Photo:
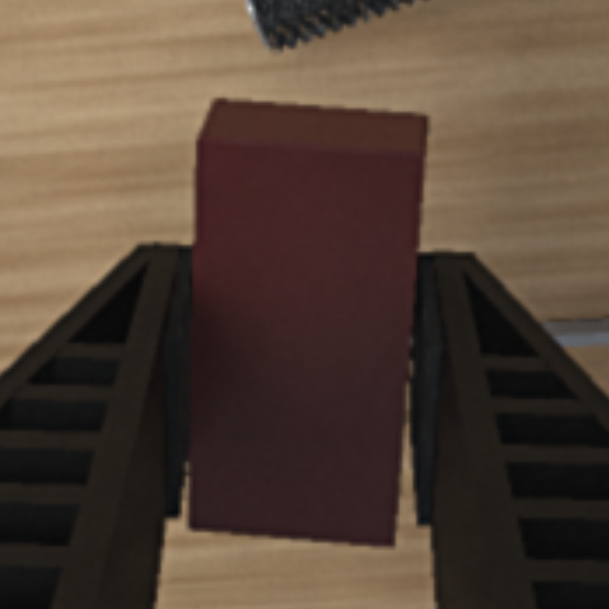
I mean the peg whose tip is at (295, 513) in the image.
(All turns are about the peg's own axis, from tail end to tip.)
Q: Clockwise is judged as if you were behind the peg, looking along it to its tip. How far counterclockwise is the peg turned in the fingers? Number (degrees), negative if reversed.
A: -5
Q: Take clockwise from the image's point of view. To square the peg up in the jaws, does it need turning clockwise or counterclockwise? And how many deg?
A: Counterclockwise, 5°
